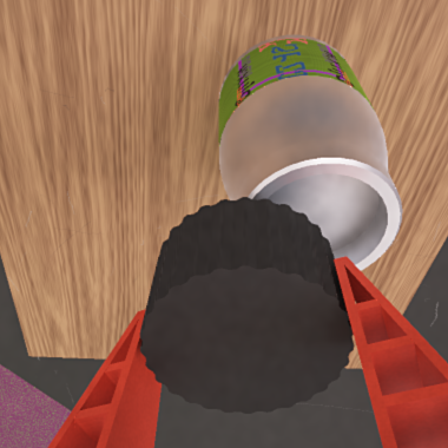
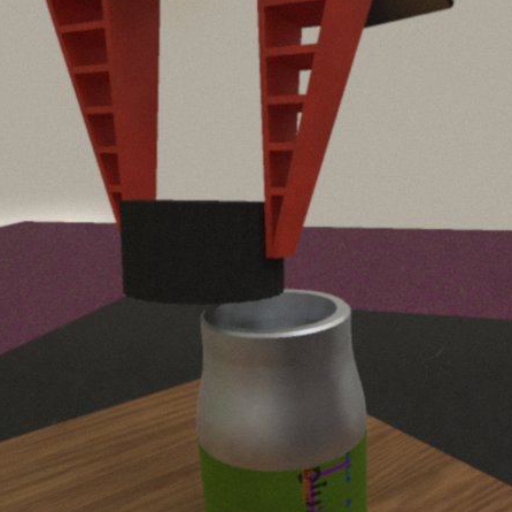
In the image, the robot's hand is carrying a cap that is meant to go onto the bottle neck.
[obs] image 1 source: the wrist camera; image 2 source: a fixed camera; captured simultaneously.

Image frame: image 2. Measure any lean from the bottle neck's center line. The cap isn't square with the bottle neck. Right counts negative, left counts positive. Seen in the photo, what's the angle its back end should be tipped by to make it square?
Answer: 4°
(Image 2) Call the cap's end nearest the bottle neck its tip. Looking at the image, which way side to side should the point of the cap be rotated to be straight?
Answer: Right
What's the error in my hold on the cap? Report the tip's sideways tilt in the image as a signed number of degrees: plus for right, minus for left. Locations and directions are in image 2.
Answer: -4°
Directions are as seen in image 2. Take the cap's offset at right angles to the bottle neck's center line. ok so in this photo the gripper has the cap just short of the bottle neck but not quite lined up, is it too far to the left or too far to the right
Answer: too far to the left
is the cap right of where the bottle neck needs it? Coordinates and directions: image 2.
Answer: no
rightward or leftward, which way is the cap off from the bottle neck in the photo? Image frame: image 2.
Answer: leftward
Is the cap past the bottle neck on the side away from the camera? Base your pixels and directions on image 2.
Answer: Yes
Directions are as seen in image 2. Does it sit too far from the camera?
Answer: Yes.
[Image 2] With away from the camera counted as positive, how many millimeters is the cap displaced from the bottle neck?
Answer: 10 mm
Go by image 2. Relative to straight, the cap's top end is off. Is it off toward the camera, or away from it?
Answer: away
